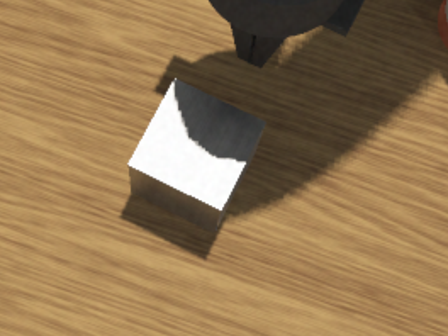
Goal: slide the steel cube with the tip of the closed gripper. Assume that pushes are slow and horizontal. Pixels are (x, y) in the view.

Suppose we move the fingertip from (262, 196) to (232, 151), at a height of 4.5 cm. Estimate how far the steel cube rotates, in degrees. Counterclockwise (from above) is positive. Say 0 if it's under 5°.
13
